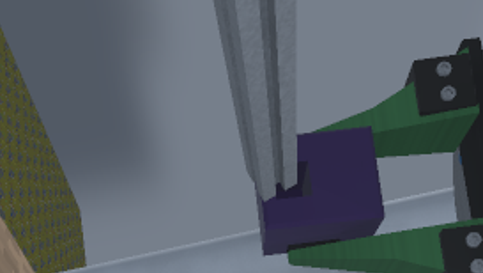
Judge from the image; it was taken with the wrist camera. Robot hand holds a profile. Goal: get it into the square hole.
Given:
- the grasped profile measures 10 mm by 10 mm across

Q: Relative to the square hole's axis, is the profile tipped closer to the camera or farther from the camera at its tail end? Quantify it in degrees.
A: Closer, 1°

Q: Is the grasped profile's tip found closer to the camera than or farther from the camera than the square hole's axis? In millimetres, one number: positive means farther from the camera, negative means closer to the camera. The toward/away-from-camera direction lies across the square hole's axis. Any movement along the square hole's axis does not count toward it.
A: -4.4

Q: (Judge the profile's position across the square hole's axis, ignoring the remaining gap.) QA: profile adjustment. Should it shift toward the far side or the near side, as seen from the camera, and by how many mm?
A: Far side, 4.4 mm

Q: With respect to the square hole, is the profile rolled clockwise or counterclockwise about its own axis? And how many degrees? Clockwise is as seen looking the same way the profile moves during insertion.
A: Counterclockwise, 22°

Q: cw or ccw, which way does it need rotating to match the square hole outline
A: cw

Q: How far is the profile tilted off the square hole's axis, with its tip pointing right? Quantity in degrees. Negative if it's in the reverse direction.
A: 4

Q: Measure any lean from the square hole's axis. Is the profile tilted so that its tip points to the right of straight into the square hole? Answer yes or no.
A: yes

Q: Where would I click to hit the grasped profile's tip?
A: [271, 177]

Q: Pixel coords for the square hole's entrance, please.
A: [292, 180]

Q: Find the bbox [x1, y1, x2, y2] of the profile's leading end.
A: [246, 153, 296, 201]

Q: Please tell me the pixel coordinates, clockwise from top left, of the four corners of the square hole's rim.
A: [271, 164], [308, 160], [312, 195], [275, 199]

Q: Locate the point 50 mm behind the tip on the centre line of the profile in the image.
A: [260, 68]

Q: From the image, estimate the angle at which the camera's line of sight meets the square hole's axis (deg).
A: 24°

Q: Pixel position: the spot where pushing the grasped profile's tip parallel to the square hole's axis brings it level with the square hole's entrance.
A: [270, 192]
